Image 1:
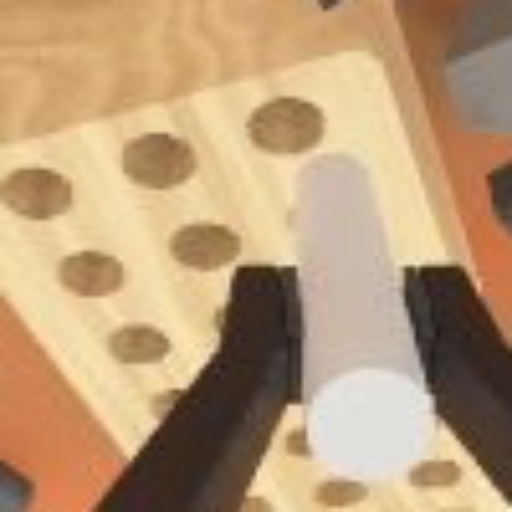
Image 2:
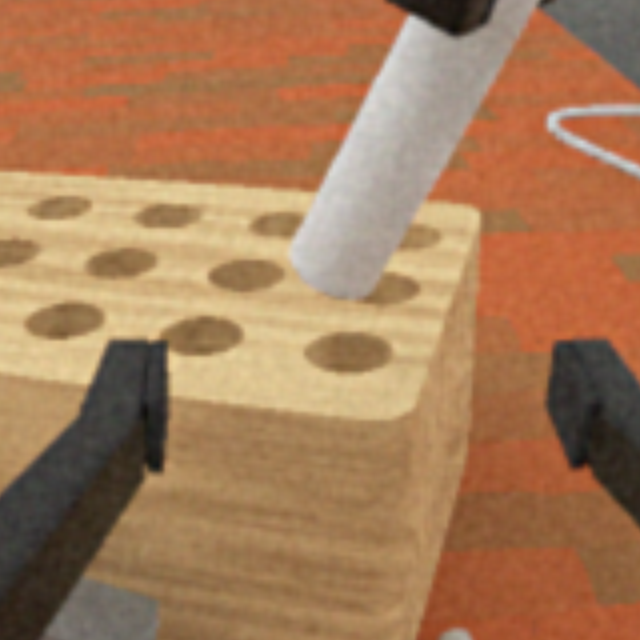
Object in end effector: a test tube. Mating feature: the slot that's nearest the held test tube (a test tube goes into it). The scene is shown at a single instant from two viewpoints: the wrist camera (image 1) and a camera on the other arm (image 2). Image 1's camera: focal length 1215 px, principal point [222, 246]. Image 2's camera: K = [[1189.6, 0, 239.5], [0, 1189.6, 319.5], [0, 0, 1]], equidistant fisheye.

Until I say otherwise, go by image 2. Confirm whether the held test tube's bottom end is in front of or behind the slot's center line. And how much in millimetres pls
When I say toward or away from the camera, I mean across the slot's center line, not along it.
6.7 mm in front
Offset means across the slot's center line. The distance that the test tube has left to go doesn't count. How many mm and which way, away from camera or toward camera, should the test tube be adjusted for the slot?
6.7 mm away from the camera.
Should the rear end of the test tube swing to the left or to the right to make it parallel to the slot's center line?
left
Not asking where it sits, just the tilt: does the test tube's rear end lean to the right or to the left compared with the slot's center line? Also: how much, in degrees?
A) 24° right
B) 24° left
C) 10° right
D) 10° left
A
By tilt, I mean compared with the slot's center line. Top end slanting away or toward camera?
toward
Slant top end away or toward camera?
away
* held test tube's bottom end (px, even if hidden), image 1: [332, 189]
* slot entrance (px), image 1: [286, 127]
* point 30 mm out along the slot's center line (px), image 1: [293, 249]
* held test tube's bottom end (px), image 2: [329, 271]
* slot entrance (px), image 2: [349, 352]
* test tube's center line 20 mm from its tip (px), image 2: [386, 168]
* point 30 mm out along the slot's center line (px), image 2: [349, 175]
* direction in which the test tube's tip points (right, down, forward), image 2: [-0.35, 0.70, 0.62]
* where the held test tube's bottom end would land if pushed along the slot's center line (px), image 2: [330, 372]
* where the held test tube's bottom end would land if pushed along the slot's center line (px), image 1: [326, 122]
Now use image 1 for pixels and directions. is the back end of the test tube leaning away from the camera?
no
